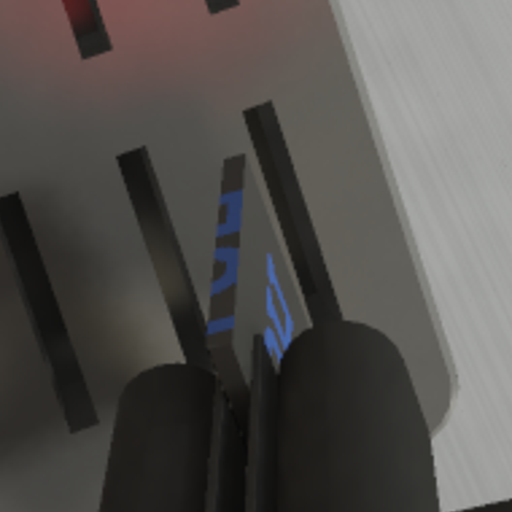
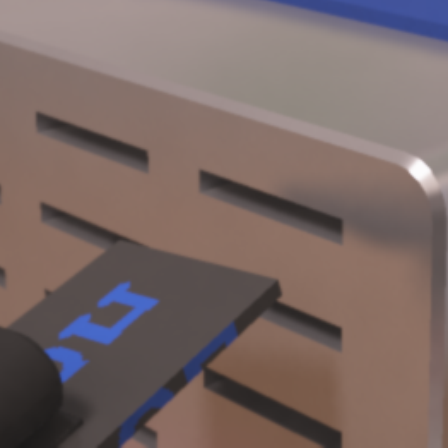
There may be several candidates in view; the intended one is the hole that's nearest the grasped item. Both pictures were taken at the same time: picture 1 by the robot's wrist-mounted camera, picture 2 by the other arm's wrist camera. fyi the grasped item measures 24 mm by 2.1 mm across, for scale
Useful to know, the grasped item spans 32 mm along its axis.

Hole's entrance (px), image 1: (295, 222)
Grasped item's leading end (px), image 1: (276, 267)
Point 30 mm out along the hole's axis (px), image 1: (378, 319)
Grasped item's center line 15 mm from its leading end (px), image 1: (274, 355)
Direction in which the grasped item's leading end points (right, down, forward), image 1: [0.11, -0.31, 0.94]
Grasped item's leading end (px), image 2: (199, 265)
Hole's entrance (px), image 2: (267, 205)
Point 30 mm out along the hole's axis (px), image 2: (36, 284)
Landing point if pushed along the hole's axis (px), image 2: (268, 240)
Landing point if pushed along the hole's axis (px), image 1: (254, 237)
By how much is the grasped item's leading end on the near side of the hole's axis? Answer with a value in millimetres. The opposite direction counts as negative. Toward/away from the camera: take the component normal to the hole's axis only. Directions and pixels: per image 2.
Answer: -2.0
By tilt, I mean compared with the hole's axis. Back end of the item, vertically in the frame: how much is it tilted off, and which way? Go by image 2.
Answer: 18°, down
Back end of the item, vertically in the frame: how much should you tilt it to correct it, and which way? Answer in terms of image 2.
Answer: 18°, up
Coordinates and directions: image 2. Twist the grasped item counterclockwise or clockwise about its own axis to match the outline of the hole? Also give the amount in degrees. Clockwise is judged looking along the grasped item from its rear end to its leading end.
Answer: Clockwise, 1°
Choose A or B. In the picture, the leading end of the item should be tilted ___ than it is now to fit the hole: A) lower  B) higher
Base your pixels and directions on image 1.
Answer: A
